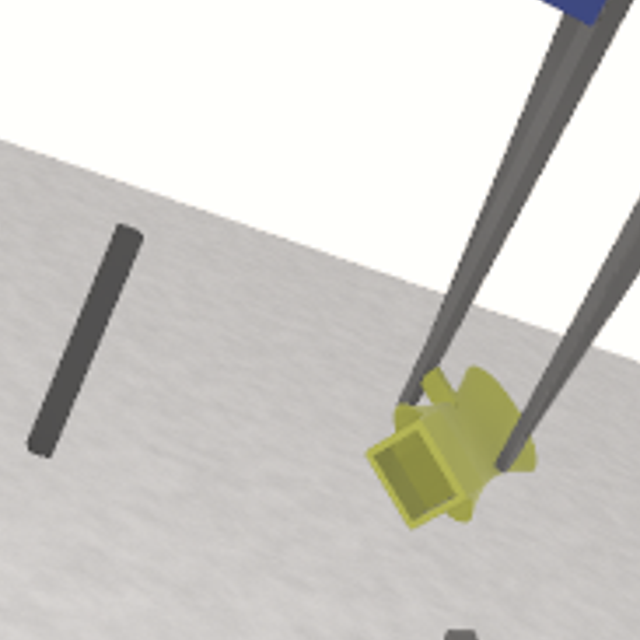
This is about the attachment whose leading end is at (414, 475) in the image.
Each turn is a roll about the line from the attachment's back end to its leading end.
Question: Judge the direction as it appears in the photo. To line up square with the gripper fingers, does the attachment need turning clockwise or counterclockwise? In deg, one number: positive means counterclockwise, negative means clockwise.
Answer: 29.4
